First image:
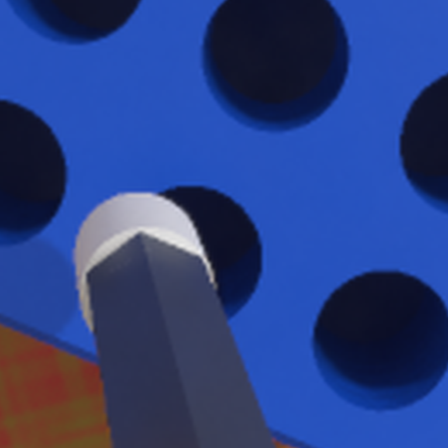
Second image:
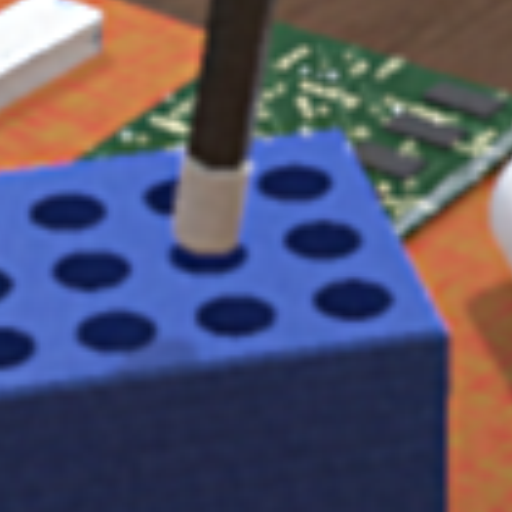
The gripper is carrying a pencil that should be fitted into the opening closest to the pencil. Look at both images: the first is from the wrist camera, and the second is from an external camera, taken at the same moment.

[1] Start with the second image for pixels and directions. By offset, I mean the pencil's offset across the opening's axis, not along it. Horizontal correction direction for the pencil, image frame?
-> right

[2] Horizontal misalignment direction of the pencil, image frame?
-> left

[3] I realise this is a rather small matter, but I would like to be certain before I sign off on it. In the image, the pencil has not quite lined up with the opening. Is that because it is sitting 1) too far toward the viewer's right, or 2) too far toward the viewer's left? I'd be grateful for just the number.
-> 2

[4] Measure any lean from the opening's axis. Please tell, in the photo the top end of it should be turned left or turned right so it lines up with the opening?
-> left

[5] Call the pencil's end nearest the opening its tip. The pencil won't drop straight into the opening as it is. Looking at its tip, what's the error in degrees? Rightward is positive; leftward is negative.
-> -8°
